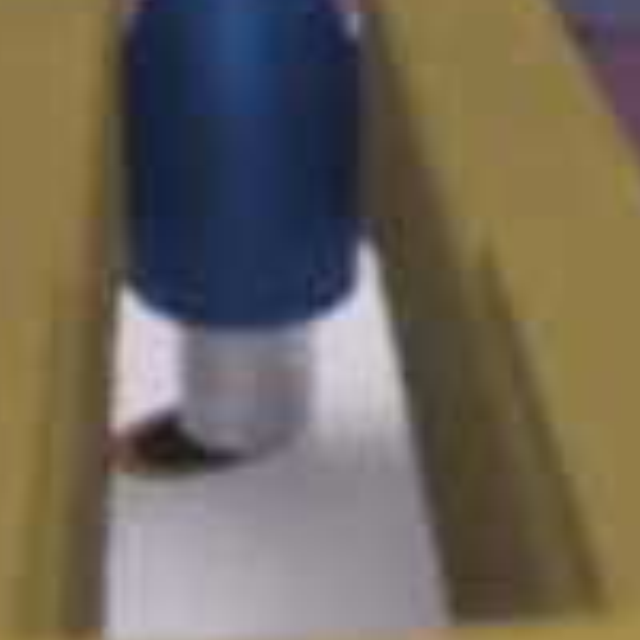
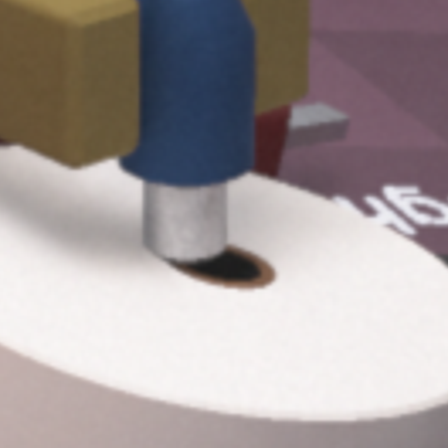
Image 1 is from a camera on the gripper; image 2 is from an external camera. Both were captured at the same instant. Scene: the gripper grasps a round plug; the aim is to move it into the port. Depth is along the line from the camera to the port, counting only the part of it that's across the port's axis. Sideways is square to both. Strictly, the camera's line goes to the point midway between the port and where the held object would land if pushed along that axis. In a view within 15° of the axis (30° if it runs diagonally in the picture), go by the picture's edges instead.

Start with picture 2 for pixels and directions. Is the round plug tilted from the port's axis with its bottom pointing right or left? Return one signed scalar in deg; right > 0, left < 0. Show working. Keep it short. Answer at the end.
Bottom at [184, 253]
30 mm back along its center line: [186, 53]
If it were straight, that would be at [231, 56]
The difference has a component of 44.7 px left
At about 7.74 px/mm, that's 44.7 / 7.74 = 5.8 mm
Its top leans asin(5.8 / 30) = 11° that way, so its bottom points right
Answer: 11
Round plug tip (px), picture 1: [248, 431]
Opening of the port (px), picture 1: [199, 436]
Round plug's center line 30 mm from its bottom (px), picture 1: [239, 87]
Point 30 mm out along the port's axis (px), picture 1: [126, 91]
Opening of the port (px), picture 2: [219, 264]
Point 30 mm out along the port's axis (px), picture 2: [267, 67]
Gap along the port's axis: 0.9 mm
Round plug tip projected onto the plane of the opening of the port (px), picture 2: [183, 259]
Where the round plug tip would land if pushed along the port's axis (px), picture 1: [250, 441]

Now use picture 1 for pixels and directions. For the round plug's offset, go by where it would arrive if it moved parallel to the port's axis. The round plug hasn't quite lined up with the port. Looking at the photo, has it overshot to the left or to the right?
It has overshot to the right.

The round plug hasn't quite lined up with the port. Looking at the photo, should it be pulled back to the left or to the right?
It should be pulled back to the left.
